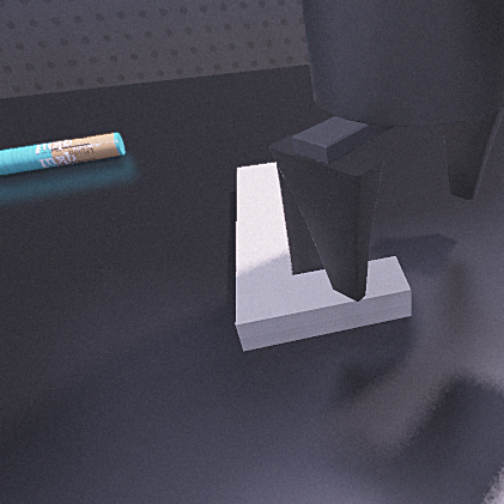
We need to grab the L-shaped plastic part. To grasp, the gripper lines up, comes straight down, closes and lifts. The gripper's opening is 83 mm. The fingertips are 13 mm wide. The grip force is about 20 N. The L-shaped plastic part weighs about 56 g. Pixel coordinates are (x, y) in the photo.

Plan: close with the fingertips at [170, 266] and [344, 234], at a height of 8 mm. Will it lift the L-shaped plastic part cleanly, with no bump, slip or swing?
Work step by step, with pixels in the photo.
Way in: clear.
The fingers overlap it by 7 mm from their tips.
Width at the pads: 22 mm
Once gripped, the pads press on it head-on.
Weight: about 56 g
Center of mass: [282, 249], 9 mm horizontally from the middle of where it's gripped
The pads can hold that.
Answer: Yes.
